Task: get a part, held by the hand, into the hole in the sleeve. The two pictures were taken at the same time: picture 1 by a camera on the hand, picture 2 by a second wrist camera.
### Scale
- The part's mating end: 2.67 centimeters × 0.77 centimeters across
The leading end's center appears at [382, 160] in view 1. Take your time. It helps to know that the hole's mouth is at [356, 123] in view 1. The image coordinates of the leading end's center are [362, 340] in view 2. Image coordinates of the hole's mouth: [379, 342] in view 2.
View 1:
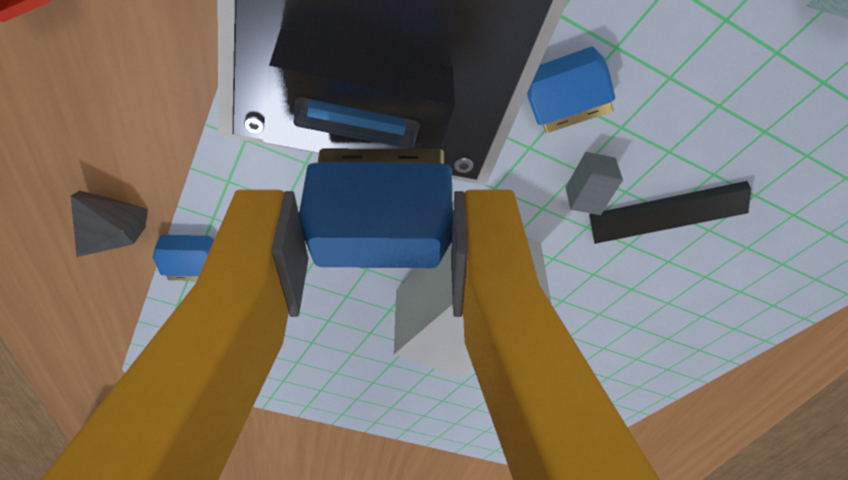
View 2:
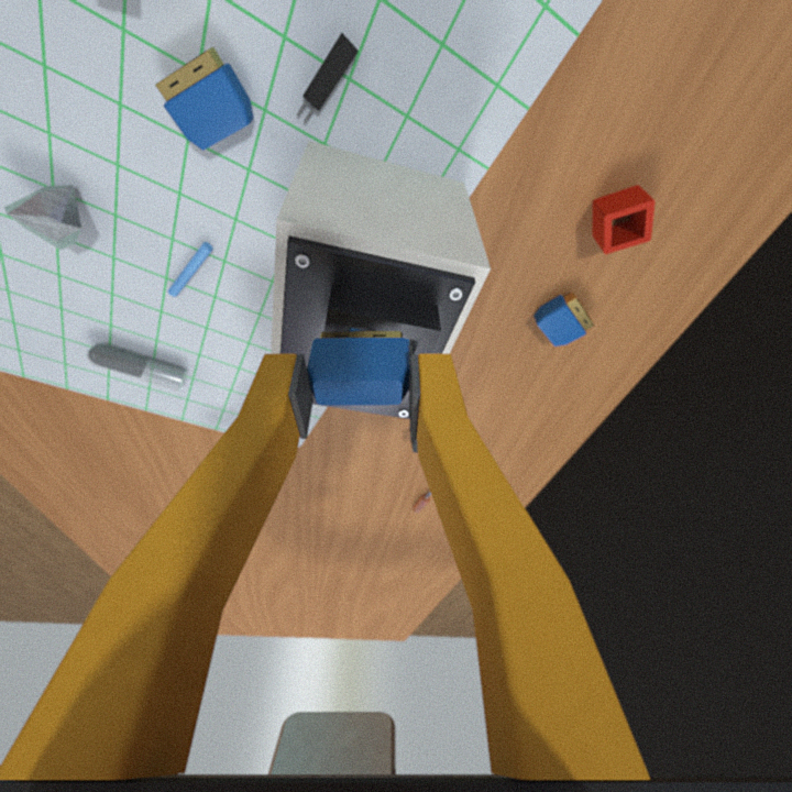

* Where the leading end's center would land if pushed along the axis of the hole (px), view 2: [362, 329]
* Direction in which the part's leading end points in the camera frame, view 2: [-0.01, -0.68, 0.73]
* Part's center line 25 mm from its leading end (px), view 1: [375, 252]
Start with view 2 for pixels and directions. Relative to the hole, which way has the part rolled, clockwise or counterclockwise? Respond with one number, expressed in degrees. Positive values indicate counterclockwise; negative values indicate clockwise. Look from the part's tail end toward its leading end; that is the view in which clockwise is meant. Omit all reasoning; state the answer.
+14
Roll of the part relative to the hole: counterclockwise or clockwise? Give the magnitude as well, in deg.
Counterclockwise, 14 degrees
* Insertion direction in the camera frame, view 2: [0.00, -0.74, 0.67]
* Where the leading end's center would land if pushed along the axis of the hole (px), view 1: [383, 144]
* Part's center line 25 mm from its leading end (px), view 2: [358, 392]
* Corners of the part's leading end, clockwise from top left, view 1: [318, 147], [443, 148], [442, 173], [323, 172]
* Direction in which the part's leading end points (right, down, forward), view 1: [0.01, -0.79, 0.61]
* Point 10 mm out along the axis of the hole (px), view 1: [353, 153]
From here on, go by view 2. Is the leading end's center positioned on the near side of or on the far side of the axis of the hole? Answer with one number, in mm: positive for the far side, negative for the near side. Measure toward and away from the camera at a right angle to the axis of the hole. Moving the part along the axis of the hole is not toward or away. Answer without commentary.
-5.2
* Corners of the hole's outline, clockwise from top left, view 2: [342, 326], [419, 340], [413, 356], [339, 343]
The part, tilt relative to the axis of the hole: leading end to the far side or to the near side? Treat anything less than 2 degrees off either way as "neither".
Far side
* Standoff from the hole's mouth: 5.5 mm
